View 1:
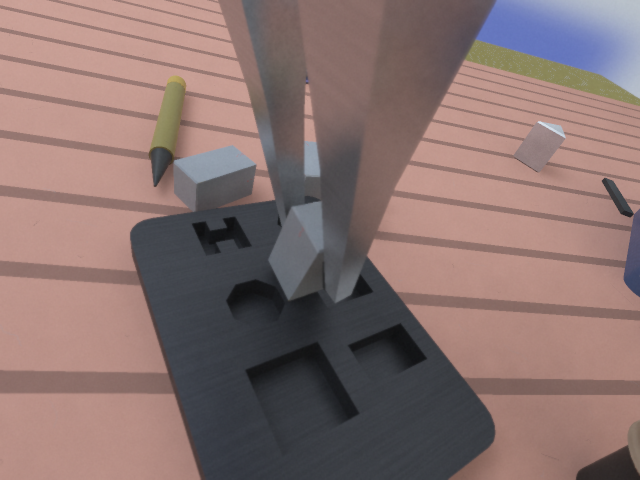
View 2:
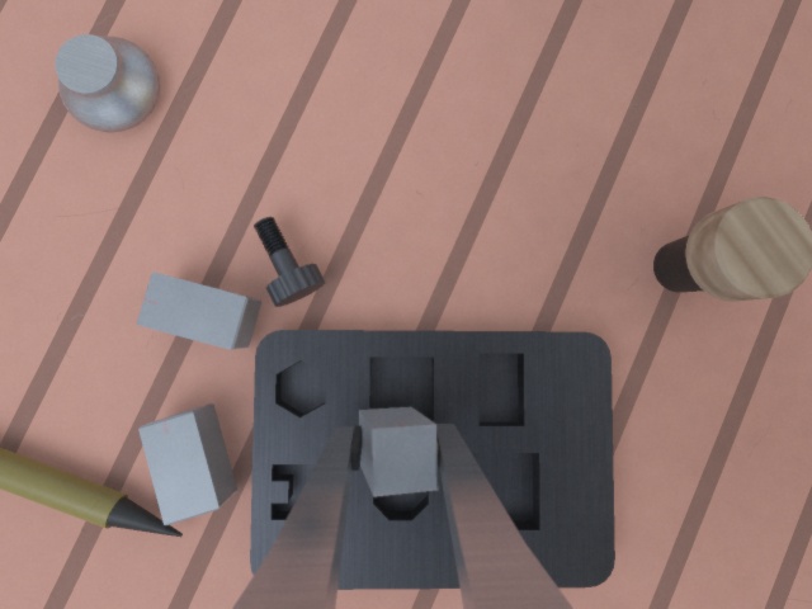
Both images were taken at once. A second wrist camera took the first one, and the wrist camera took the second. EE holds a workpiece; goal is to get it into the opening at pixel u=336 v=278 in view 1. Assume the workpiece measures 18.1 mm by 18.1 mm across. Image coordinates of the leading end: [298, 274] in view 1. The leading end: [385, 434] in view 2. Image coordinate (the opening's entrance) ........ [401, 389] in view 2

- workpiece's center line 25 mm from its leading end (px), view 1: [320, 236]
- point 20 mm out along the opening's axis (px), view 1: [352, 243]
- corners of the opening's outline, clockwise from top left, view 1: [299, 264], [344, 252], [373, 292], [327, 307]
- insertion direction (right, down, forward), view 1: [-0.25, 0.71, 0.66]
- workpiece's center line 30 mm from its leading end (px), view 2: [403, 457]
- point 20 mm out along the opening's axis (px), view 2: [403, 397]
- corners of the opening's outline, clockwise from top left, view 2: [369, 356], [433, 357], [433, 421], [369, 421]
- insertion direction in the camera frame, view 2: [-0.03, 0.06, 1.00]
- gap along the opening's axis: 1.8 mm
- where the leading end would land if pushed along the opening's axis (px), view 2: [385, 433]
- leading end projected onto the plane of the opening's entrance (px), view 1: [297, 277]
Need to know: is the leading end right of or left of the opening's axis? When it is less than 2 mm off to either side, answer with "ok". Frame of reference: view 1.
left
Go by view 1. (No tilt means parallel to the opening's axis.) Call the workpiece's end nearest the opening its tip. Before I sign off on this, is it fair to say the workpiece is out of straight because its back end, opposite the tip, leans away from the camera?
No
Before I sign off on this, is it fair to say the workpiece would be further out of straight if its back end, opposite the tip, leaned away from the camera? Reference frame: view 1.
No
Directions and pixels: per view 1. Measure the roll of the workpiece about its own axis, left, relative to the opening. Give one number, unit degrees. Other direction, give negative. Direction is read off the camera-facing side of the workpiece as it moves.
-2
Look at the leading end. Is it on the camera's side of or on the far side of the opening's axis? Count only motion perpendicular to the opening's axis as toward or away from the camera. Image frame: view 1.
camera's side
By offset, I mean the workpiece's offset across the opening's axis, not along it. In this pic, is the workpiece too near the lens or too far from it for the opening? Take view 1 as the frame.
Too near
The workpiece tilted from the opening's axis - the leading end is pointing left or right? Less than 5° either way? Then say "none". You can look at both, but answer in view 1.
left
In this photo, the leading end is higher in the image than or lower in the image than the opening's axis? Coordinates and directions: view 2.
lower
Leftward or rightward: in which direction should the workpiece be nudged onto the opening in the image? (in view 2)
Rightward
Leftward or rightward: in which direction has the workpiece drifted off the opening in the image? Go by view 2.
Leftward
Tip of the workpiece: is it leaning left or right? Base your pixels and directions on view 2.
Left.
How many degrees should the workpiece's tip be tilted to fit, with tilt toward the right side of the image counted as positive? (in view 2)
11°
